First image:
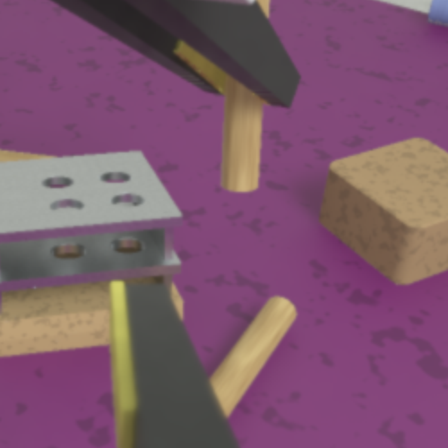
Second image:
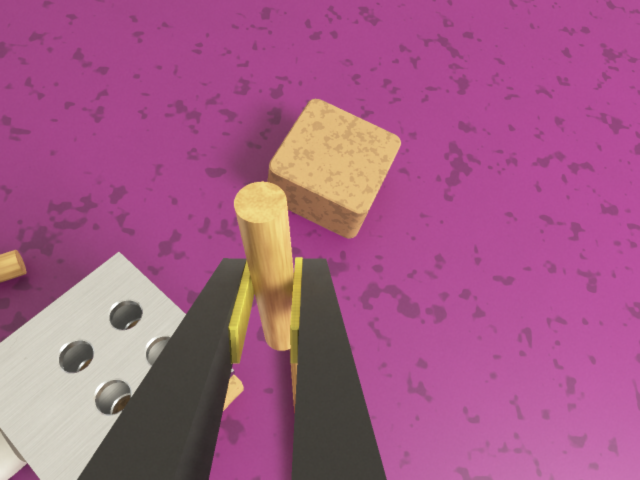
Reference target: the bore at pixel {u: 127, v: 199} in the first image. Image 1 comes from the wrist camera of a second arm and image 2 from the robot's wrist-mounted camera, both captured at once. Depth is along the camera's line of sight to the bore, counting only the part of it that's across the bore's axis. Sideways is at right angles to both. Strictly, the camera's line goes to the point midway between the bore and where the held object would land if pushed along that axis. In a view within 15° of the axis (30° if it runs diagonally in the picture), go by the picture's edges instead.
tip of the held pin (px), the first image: (239, 185)
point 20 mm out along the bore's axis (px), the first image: (127, 144)
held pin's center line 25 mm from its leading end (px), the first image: (243, 107)
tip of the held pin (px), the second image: (282, 334)
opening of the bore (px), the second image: (162, 351)
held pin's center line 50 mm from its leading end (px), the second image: (268, 251)
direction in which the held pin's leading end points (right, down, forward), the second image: [0.01, 0.56, 0.83]
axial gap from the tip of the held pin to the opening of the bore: 15.6 mm
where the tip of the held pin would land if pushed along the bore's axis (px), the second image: (284, 351)
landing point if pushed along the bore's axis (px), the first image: (236, 230)
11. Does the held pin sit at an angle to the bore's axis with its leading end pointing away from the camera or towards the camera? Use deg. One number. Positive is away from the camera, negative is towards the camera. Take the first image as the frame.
-2
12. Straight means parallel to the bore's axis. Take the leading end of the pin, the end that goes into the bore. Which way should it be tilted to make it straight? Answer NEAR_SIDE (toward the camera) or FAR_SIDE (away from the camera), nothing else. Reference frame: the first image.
FAR_SIDE
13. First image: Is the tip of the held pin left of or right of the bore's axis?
right
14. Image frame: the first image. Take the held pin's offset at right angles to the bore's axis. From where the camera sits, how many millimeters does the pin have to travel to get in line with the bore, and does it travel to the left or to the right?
36.3 mm, to the left
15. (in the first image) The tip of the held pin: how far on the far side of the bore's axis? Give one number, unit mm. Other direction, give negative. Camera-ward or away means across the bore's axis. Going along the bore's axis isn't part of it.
-22.8
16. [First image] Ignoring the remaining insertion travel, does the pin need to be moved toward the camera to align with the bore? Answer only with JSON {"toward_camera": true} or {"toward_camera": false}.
{"toward_camera": false}
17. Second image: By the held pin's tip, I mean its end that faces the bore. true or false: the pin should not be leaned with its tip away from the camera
false
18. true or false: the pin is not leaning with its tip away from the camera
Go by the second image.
true
